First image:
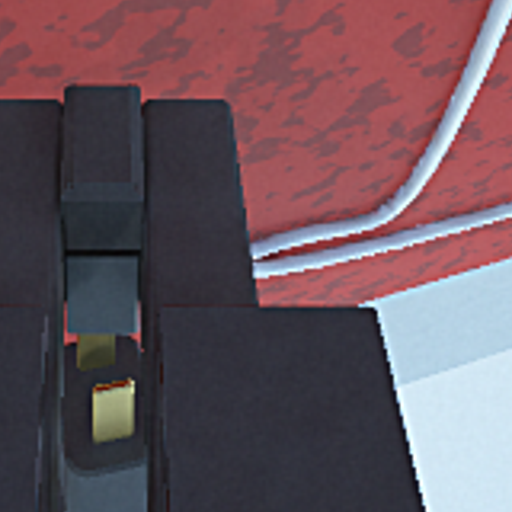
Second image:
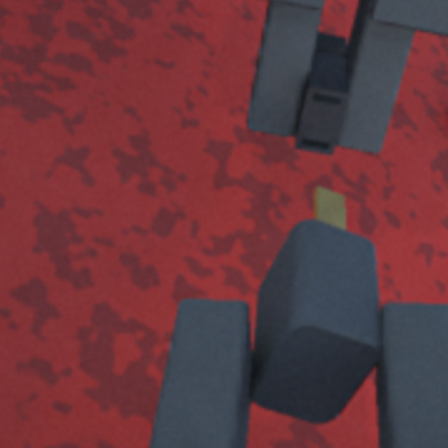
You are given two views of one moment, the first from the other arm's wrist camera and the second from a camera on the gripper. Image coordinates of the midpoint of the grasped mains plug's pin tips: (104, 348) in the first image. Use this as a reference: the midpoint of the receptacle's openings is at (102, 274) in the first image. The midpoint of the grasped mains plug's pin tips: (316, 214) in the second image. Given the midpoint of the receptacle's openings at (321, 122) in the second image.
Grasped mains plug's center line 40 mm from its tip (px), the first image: (104, 457)
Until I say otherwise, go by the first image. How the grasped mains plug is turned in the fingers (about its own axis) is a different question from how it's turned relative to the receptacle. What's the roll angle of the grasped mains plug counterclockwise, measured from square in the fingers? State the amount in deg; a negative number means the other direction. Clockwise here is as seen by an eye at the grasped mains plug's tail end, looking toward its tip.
-24
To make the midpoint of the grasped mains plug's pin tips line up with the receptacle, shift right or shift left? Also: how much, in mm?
Left, 0.3 mm
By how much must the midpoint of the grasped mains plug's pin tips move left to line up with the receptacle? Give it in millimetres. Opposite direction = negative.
0.3
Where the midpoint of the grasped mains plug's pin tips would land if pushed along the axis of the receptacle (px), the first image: (104, 245)
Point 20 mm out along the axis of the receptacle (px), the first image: (102, 347)
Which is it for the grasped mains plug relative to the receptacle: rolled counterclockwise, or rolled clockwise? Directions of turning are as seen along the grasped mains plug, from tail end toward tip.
Clockwise
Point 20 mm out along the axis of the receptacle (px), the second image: (320, 170)
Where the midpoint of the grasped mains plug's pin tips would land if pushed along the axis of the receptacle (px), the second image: (318, 138)
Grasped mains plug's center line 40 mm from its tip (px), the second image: (314, 358)
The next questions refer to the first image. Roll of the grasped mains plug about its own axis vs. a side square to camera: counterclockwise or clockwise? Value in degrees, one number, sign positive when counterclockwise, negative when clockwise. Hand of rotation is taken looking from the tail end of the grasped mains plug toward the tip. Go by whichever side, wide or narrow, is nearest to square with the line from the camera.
-13
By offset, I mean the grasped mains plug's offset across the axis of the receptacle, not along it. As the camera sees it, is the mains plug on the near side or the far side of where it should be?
the far side
